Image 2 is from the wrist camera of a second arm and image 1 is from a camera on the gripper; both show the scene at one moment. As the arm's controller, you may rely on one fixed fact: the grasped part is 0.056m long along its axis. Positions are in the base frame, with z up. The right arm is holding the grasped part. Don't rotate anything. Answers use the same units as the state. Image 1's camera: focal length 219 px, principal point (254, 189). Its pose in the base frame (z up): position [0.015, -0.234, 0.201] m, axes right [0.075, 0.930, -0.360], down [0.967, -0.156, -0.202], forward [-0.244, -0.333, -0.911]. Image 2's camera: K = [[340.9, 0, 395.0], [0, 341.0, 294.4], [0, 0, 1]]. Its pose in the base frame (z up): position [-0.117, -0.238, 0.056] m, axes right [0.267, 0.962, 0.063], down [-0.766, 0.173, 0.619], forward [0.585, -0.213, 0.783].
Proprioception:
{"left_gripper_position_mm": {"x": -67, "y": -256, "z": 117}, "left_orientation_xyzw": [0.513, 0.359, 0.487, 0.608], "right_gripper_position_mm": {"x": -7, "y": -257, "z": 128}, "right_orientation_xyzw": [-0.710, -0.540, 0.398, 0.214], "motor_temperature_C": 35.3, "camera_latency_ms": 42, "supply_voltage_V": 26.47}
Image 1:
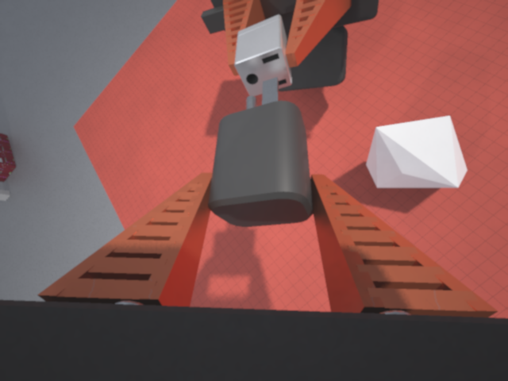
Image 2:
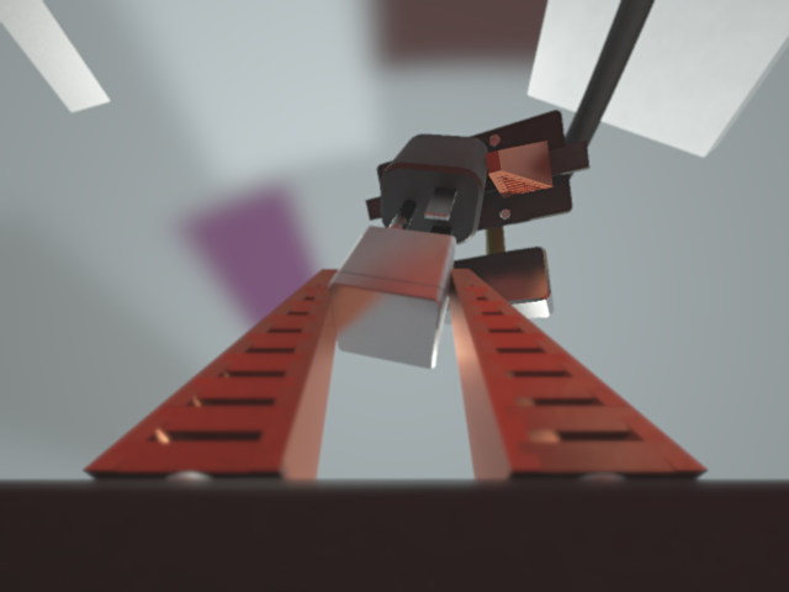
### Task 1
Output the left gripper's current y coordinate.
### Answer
-256 mm
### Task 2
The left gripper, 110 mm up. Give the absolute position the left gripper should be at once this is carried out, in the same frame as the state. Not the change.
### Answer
{"x": -67, "y": -256, "z": 227}
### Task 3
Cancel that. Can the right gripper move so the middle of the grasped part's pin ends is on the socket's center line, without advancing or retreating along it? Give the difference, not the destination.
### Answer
{"x": 0, "y": 1, "z": 2}
